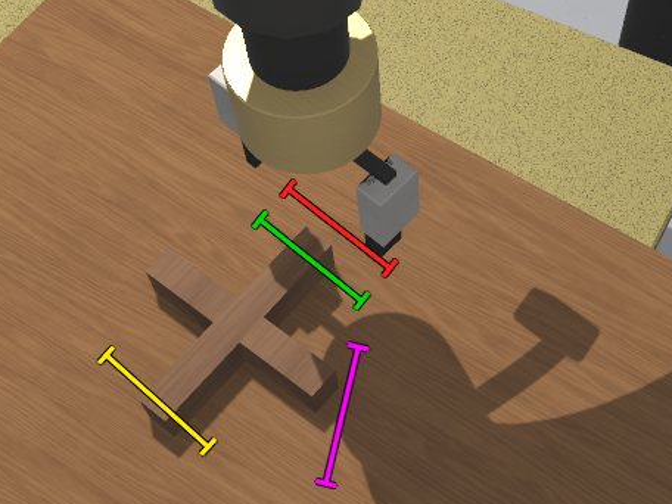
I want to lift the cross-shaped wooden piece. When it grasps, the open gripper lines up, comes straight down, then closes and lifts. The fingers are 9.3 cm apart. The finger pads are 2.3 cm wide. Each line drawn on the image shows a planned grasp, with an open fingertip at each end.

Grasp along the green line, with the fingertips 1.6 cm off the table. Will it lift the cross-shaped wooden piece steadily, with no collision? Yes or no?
Yes
